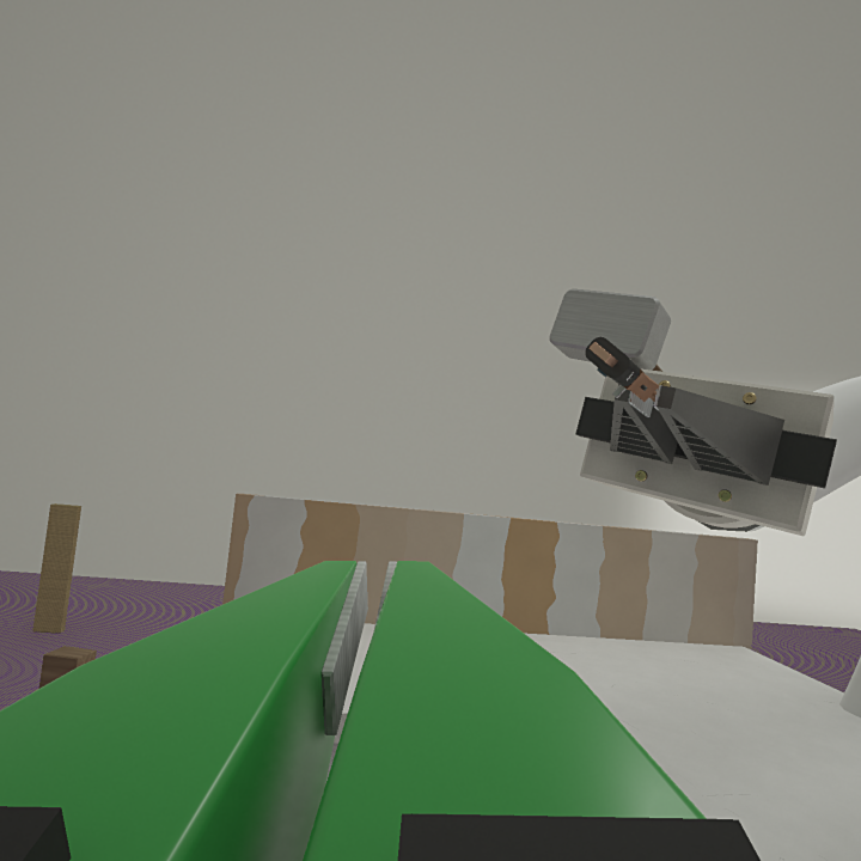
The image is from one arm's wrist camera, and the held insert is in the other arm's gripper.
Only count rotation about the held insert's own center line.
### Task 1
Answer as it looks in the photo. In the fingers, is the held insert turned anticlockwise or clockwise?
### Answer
Clockwise

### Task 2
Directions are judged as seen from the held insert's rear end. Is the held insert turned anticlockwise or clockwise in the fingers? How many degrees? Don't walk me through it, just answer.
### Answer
30° anticlockwise

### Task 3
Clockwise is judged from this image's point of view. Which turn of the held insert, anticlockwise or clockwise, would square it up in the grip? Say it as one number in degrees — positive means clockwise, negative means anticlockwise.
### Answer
-30

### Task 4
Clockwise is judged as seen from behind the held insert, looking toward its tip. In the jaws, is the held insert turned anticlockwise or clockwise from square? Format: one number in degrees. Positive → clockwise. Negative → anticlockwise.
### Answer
-30
